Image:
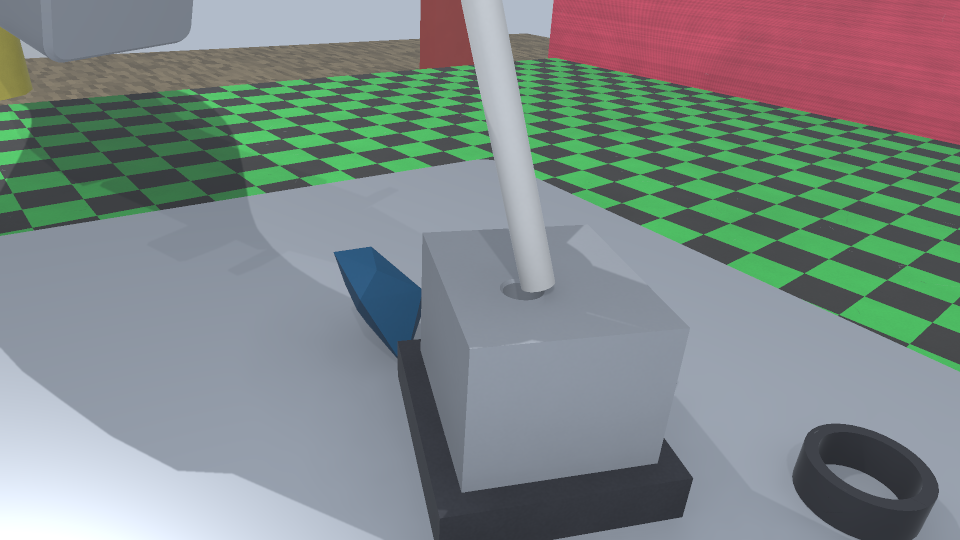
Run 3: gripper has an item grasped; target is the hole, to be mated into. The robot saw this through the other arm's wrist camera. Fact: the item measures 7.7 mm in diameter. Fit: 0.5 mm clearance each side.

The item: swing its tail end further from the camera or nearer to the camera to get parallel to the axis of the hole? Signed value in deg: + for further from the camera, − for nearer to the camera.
-4
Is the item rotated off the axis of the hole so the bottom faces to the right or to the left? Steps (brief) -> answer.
Bottom at [538, 284]
50 mm back along its center line: [492, 54]
If it were straight, that would be at [563, 51]
The difference has a component of 71.4 px to the left
At about 5.2 px/mm, that's 71.4 / 5.2 = 13.7 mm
Its tail end leans asin(13.7 / 50) = 16° that way, so its bottom points to the right
=> right
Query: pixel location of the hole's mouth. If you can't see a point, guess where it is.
[522, 289]
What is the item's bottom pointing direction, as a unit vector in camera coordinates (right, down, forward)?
[0.21, 0.91, 0.35]
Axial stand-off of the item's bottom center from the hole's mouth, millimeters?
1.2 mm
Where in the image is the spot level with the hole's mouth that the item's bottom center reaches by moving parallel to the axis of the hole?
[537, 289]
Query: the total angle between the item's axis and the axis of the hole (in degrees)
16
